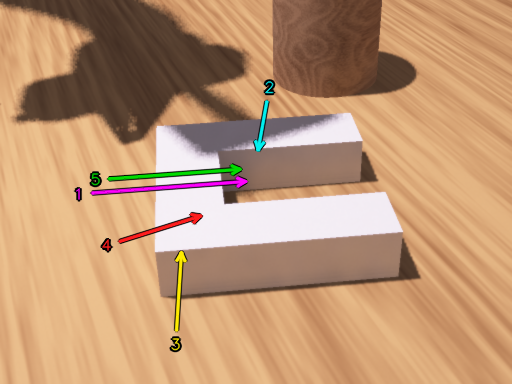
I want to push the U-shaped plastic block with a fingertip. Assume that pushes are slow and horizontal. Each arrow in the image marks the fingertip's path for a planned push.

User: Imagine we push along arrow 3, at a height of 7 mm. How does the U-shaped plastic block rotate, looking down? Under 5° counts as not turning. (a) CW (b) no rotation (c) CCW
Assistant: a
